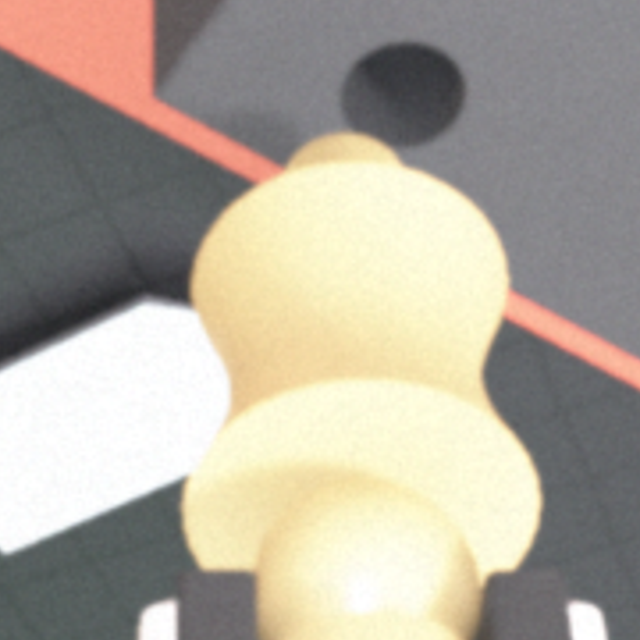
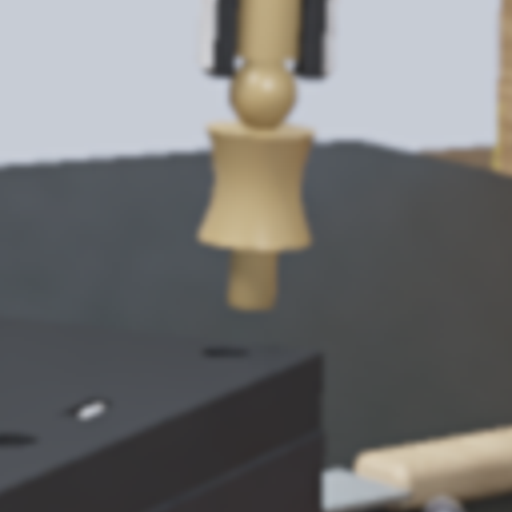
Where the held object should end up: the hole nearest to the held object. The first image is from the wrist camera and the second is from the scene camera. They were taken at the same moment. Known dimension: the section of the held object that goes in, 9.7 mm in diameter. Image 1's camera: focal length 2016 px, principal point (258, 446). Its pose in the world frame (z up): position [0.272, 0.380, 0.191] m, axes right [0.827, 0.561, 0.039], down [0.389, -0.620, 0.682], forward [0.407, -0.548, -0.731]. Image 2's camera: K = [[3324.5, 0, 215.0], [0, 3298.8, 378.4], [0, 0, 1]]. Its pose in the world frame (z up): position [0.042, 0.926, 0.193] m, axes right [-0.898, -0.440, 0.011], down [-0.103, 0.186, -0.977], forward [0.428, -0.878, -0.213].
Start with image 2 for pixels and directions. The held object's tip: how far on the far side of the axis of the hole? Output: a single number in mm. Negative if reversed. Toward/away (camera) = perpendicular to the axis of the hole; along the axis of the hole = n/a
2
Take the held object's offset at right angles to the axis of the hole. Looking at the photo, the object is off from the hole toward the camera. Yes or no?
No
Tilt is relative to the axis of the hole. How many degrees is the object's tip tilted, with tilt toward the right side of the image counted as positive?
-2°
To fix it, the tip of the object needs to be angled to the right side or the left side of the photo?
It needs to be angled to the right side.
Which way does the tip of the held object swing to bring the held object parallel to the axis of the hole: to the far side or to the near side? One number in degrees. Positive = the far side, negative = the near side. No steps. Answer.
0
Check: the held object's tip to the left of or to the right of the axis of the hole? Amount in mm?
5 mm right
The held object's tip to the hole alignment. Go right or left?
left
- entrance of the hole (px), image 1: (402, 97)
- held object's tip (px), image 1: (343, 182)
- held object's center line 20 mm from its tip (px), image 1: (351, 343)
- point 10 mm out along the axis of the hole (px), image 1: (414, 167)
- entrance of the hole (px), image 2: (225, 352)
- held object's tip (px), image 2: (251, 305)
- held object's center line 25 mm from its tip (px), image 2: (257, 188)
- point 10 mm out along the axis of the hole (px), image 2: (226, 305)
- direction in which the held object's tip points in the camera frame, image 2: [-0.05, 0.98, 0.21]
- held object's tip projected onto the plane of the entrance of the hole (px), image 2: (250, 350)
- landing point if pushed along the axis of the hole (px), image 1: (335, 113)
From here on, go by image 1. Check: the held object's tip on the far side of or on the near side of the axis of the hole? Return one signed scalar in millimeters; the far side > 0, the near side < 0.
1
